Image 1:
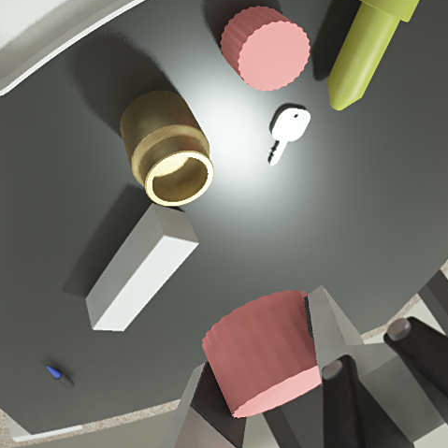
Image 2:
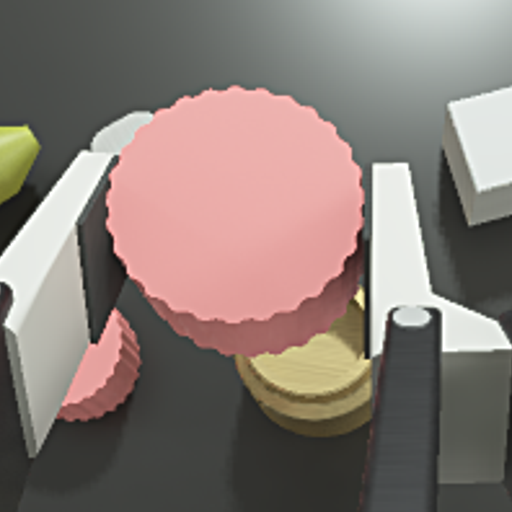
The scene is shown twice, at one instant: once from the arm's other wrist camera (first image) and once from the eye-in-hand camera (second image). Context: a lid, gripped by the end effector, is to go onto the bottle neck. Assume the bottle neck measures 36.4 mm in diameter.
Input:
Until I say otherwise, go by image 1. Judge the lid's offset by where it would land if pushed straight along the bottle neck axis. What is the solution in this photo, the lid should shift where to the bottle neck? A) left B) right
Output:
A

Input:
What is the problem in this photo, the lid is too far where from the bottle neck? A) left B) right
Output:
B

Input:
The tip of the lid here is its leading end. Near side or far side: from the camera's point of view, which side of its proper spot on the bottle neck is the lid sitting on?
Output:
Near side

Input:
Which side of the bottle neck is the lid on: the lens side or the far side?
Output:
the lens side
